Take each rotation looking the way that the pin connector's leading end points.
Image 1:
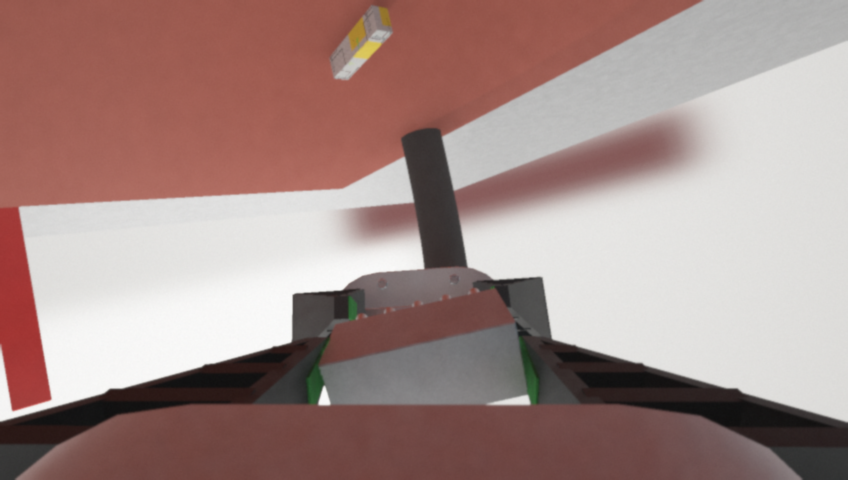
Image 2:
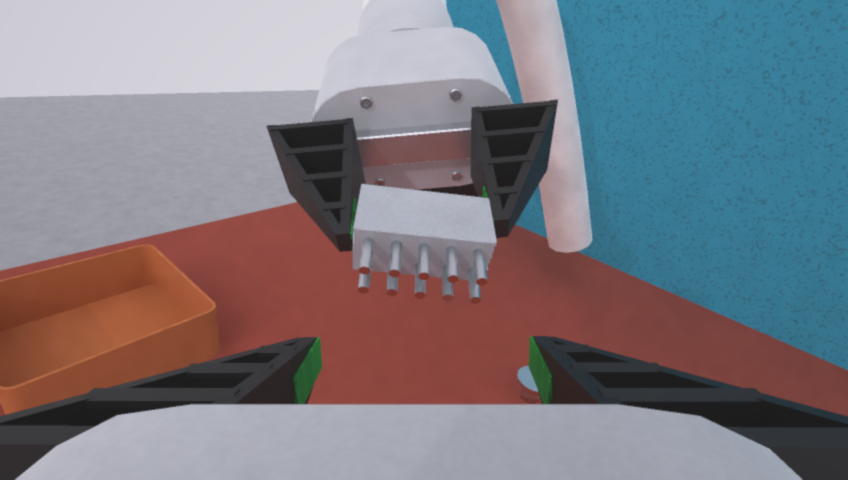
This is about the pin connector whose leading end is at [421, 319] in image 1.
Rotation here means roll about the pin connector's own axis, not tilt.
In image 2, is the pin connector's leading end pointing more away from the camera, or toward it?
Toward
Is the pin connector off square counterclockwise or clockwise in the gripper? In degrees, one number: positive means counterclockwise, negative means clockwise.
11.7
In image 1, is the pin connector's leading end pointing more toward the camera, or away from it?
Away
